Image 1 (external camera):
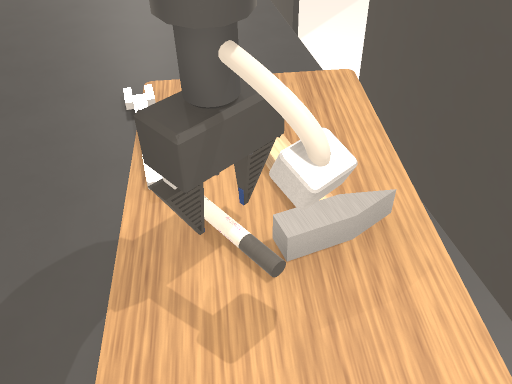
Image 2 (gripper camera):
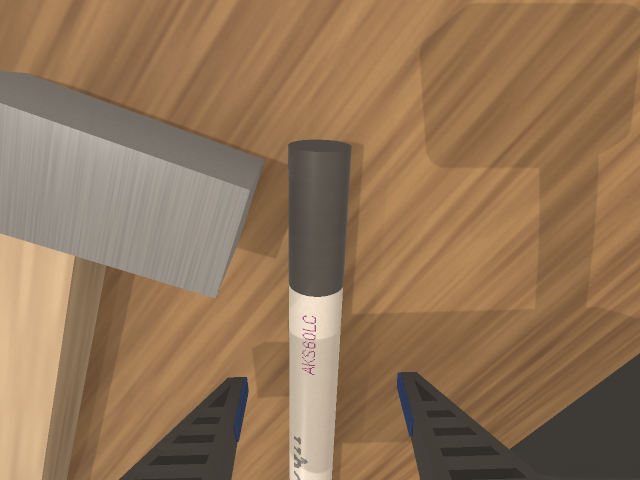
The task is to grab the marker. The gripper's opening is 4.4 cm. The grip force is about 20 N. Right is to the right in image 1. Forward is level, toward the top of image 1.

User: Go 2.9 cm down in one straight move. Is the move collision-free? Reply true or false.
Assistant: false
